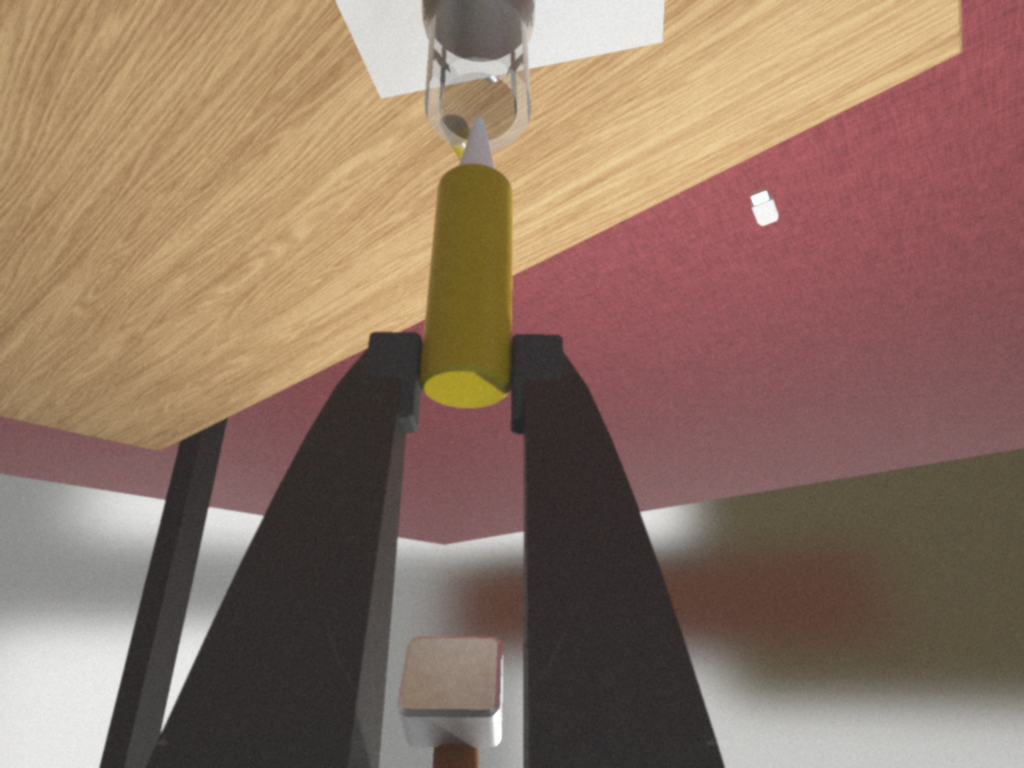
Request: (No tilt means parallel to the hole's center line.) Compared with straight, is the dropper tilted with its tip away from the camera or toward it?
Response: It's tilted with its tip away from the camera.

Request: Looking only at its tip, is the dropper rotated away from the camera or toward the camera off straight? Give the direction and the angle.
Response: Away from the camera, 2°

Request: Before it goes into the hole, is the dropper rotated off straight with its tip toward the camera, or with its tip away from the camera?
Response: It's rotated with its tip away from the camera.

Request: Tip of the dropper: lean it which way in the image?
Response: Left

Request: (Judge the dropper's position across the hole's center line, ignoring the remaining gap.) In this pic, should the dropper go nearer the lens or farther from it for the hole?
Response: Nearer

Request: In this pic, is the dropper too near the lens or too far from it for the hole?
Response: Too far

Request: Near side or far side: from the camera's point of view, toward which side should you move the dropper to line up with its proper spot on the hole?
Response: Near side
